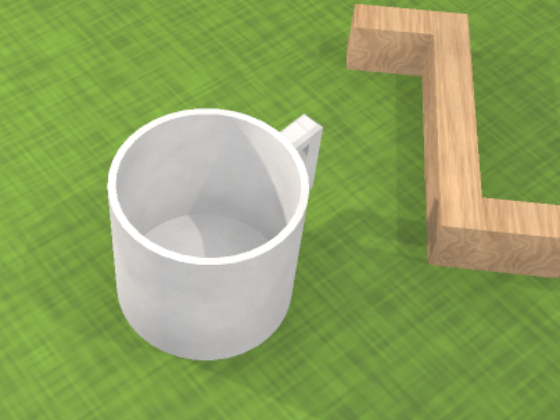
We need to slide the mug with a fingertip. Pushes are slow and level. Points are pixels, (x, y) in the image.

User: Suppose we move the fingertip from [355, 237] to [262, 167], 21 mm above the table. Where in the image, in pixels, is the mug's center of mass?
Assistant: [214, 237]

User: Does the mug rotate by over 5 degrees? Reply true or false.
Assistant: true
